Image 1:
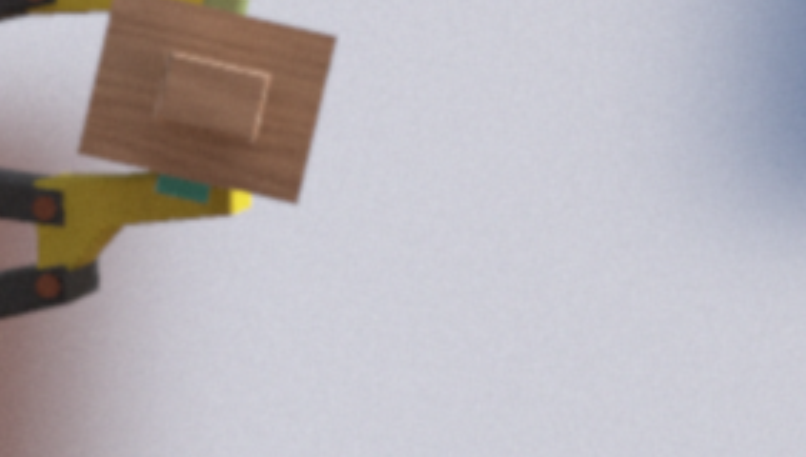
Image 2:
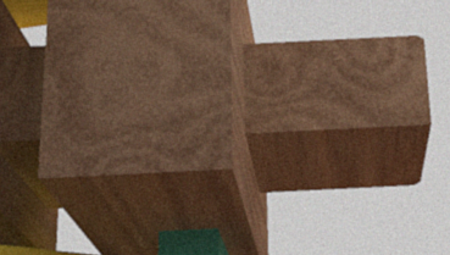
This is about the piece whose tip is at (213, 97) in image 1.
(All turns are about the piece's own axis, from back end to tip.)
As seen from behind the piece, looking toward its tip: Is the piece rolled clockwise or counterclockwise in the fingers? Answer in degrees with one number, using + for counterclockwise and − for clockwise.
15
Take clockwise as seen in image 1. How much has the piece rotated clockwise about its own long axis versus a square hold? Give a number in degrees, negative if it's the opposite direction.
15
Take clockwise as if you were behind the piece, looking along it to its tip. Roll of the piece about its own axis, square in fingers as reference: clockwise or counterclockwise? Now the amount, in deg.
counterclockwise, 15°
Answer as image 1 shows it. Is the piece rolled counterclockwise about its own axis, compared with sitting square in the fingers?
no
